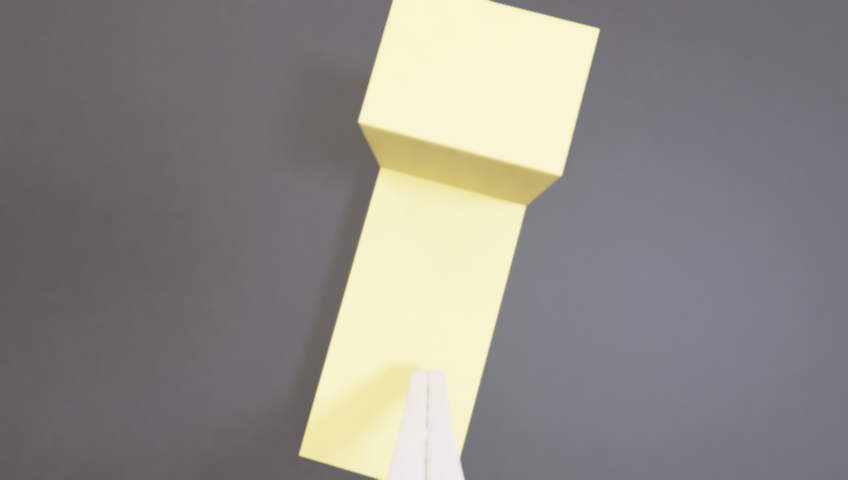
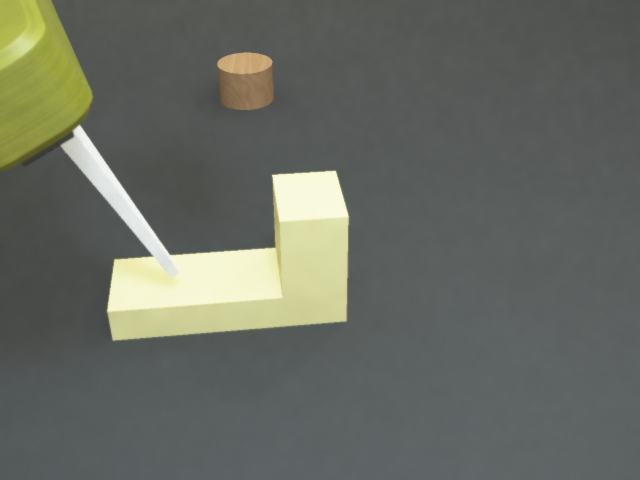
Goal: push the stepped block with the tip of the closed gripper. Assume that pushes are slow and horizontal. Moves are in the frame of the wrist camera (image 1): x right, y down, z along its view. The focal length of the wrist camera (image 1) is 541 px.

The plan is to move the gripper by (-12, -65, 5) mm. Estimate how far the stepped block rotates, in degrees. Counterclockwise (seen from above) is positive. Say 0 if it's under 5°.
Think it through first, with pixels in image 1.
The push goes from (428, 376) to (381, 120).
In image 1, it goes mostly up.
The center of mass is at (444, 215).
The push's line passes left of the center of mass.
Pushing up, left of the center of mass, turns it clockwise.
Answer: -8

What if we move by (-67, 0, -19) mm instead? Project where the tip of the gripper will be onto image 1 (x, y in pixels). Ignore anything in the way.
(114, 399)

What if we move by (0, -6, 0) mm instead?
(428, 351)

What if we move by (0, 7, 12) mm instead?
(427, 390)

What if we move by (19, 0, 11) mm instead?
(496, 366)
